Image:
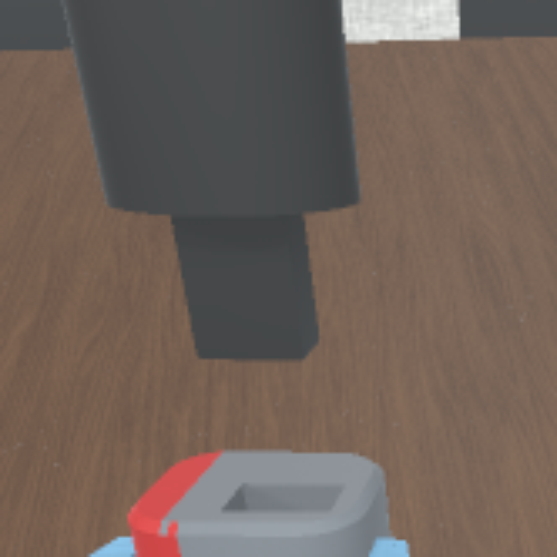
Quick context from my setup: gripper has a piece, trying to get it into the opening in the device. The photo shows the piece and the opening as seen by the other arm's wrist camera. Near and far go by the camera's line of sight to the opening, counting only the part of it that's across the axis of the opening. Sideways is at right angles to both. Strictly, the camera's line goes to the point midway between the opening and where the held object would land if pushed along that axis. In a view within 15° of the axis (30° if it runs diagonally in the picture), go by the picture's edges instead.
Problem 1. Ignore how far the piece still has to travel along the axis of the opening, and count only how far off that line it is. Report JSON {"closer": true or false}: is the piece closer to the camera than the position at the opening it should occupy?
{"closer": false}
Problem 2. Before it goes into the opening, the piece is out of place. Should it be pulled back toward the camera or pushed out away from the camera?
Pulled back
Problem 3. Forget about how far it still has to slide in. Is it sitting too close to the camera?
No
